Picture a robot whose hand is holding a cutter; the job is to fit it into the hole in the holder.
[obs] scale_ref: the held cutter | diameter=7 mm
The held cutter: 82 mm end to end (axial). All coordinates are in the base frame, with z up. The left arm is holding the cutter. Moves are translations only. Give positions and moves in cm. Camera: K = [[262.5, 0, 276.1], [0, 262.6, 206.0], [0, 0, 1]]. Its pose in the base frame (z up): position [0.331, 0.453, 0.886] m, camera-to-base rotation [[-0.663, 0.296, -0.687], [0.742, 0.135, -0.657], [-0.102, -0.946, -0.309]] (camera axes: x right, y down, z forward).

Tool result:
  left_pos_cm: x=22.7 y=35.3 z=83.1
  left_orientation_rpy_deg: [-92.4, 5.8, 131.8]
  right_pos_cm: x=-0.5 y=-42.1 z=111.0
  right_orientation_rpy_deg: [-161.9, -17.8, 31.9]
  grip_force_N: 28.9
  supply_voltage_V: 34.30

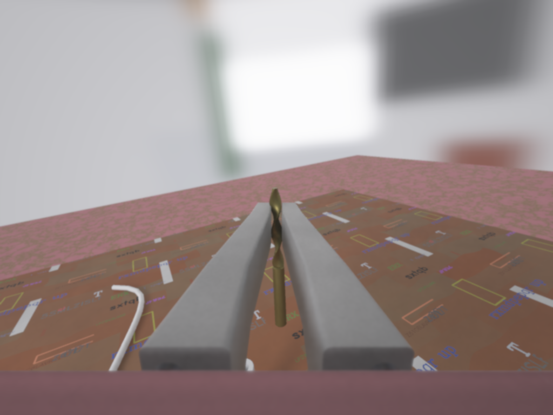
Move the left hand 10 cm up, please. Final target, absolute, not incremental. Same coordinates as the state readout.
x=22.7 y=35.3 z=93.1
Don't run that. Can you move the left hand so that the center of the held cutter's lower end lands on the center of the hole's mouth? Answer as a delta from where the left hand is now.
x=2.1 y=-1.6 z=-2.5
